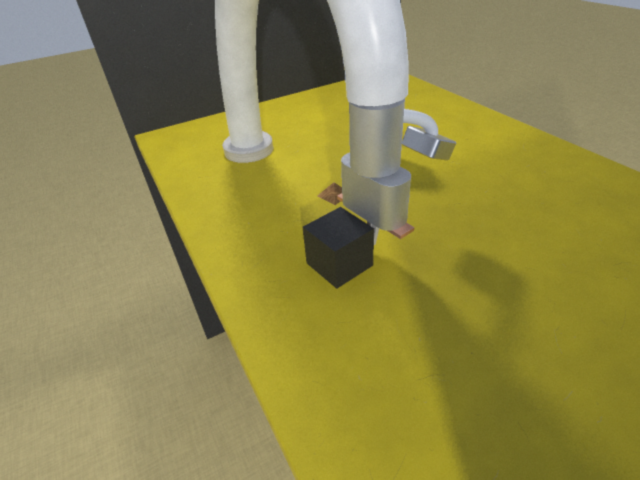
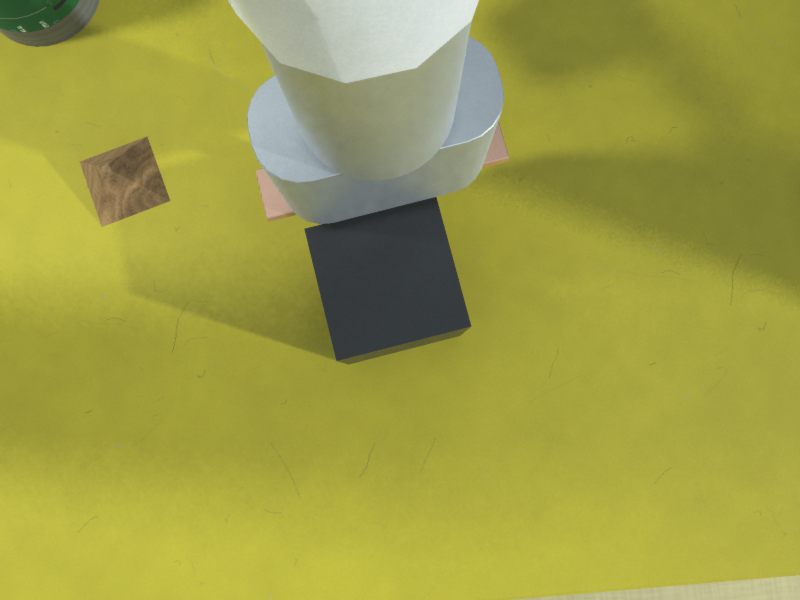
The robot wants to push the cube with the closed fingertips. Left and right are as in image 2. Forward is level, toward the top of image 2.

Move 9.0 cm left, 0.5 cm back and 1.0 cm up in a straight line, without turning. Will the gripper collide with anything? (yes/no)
no
